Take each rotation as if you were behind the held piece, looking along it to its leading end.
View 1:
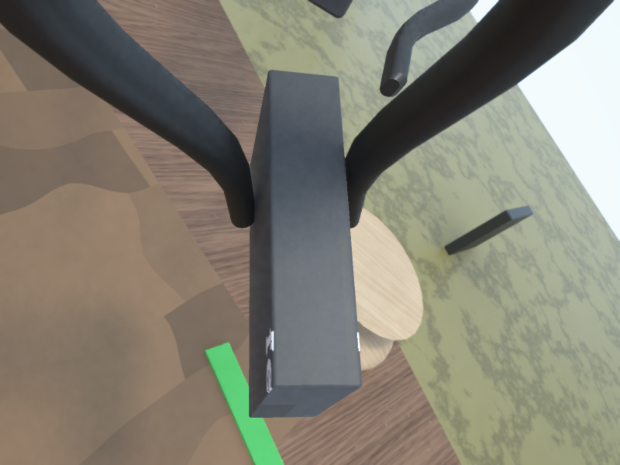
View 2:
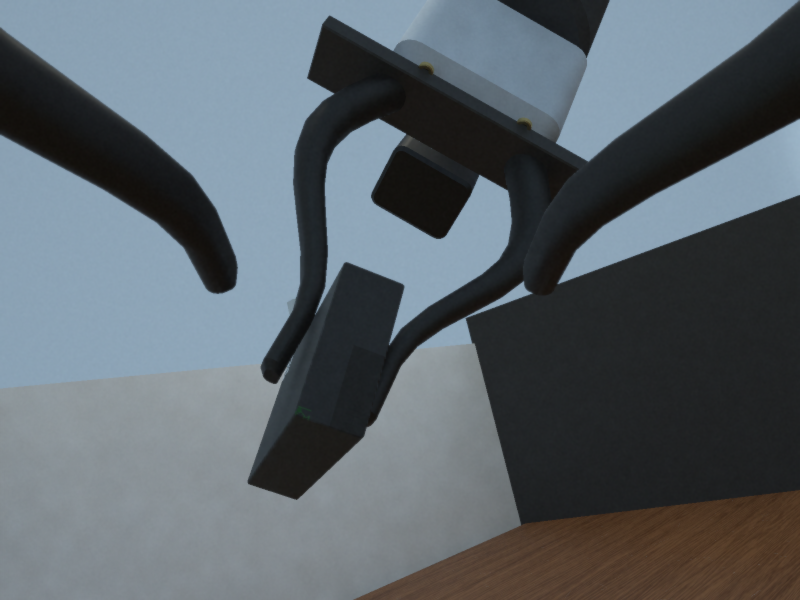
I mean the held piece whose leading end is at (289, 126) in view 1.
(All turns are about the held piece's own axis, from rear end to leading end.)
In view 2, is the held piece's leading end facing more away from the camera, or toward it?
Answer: toward
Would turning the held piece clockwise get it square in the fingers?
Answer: no
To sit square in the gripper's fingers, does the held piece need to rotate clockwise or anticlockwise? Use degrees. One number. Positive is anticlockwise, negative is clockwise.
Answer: 10
